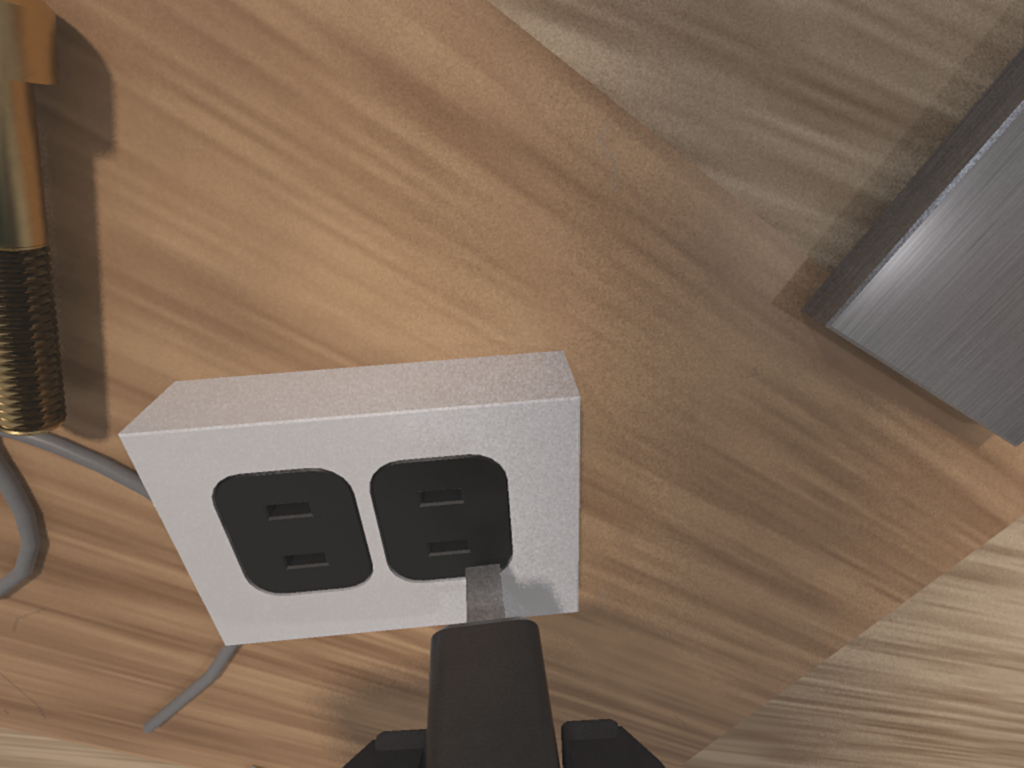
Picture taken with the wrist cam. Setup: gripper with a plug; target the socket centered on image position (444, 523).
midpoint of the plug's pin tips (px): (485, 589)
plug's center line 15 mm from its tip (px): (490, 665)
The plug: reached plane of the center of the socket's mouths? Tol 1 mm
no
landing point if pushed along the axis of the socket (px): (485, 566)
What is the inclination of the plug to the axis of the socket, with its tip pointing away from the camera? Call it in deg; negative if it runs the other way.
-2
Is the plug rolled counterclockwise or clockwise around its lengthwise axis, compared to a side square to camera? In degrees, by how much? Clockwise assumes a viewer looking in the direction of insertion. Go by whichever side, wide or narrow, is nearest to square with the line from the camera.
2 degrees counterclockwise
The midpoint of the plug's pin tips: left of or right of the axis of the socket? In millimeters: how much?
7.9 mm right
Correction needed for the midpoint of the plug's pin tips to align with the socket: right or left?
left
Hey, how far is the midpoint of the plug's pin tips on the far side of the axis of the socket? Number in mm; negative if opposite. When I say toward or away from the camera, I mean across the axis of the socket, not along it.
11.5
